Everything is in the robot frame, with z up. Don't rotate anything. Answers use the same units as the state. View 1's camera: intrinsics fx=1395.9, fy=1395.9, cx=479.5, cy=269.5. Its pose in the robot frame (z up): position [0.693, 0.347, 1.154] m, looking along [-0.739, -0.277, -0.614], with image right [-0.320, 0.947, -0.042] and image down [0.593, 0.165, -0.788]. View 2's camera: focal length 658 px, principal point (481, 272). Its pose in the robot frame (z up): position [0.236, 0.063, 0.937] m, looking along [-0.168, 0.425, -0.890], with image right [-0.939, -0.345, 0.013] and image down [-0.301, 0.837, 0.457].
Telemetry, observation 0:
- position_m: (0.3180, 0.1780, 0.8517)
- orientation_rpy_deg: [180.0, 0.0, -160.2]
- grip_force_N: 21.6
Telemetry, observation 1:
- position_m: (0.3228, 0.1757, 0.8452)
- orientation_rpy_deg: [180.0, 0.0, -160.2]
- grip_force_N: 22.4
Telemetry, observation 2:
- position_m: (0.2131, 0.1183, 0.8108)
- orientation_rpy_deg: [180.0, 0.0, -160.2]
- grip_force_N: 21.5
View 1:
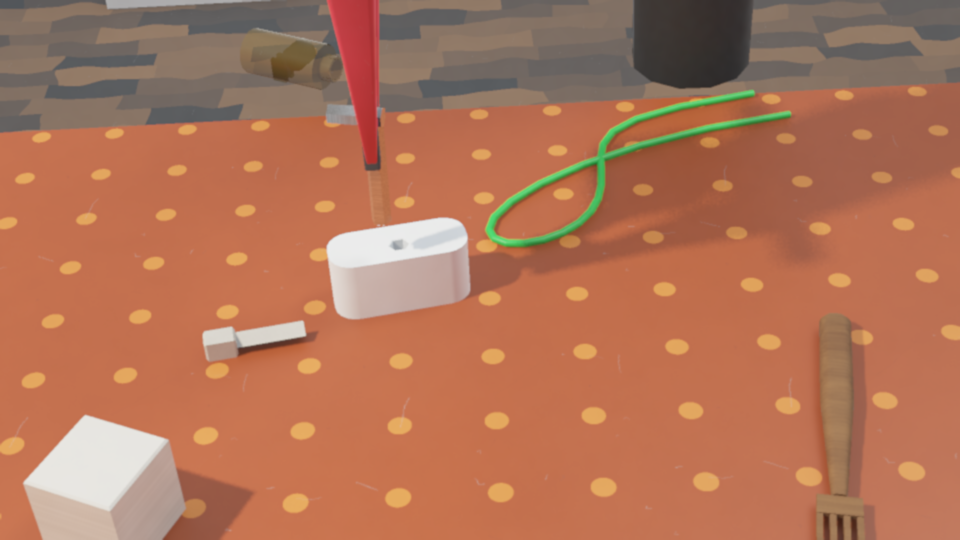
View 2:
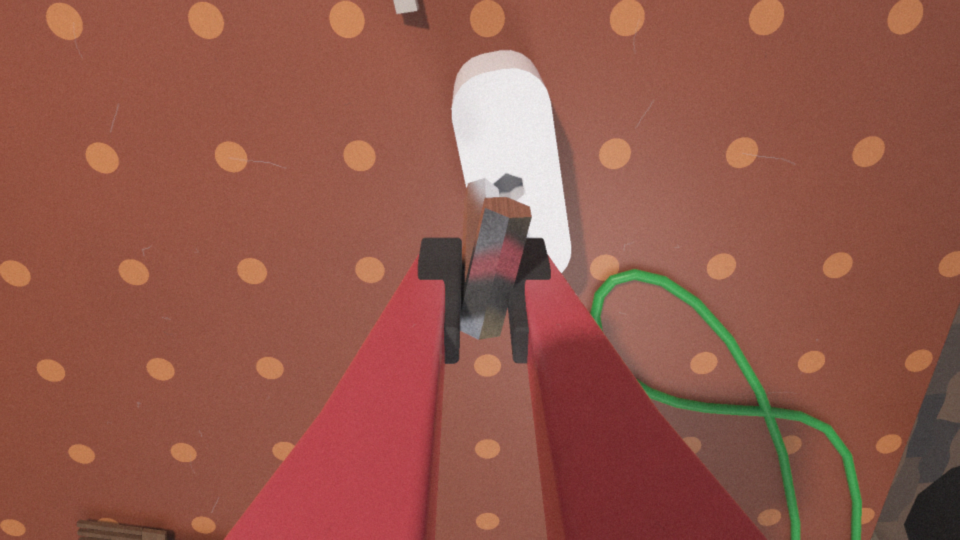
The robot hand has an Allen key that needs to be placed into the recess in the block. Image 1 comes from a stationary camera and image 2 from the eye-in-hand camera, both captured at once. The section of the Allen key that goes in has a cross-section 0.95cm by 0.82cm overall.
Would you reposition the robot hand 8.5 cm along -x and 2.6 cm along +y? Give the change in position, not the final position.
(-0.0850, 0.0260, 0.0000)
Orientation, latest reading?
[180.0, 0.0, -160.2]
